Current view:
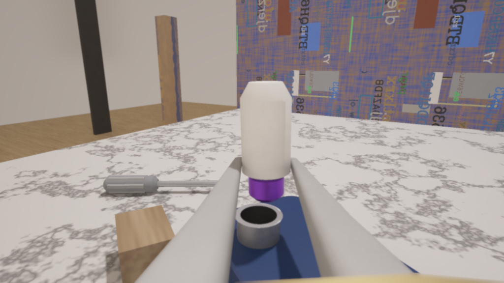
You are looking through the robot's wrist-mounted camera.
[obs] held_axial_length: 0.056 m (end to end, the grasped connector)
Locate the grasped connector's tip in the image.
(266, 196)
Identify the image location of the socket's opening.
(258, 214)
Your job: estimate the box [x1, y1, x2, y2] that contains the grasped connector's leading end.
[254, 191, 278, 202]
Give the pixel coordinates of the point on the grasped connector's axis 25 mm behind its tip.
(266, 148)
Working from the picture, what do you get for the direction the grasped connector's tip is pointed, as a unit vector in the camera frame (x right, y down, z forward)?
[0.02, 0.97, 0.26]
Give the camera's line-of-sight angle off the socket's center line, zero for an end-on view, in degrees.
60
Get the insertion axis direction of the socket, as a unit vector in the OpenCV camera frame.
[-0.01, 0.97, 0.26]
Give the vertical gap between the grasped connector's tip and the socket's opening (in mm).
7
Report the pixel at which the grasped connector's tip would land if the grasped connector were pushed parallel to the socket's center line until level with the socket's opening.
(265, 210)
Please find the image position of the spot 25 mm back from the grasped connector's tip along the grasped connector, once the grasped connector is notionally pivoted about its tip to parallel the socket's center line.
(267, 148)
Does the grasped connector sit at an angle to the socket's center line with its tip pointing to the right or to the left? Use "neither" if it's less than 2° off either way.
neither
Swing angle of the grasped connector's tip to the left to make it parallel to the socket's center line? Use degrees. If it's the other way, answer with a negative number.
1
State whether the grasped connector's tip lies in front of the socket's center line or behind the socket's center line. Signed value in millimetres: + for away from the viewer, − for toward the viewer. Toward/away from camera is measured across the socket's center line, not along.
4
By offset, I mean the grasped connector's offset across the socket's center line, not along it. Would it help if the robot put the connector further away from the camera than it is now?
No
